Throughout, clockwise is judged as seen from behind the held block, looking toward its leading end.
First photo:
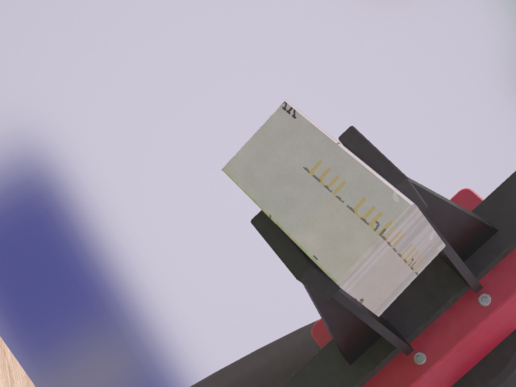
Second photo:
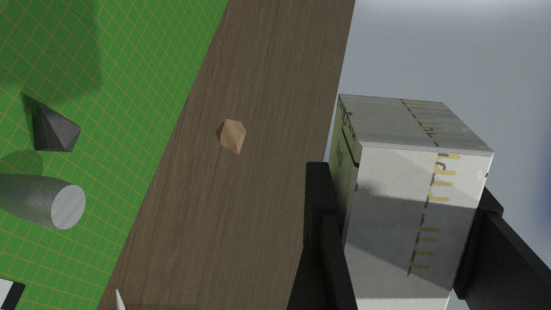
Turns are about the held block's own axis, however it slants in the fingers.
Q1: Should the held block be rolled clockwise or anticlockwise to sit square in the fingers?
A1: Anticlockwise

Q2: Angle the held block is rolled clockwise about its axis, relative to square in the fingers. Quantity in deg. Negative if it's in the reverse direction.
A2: 4
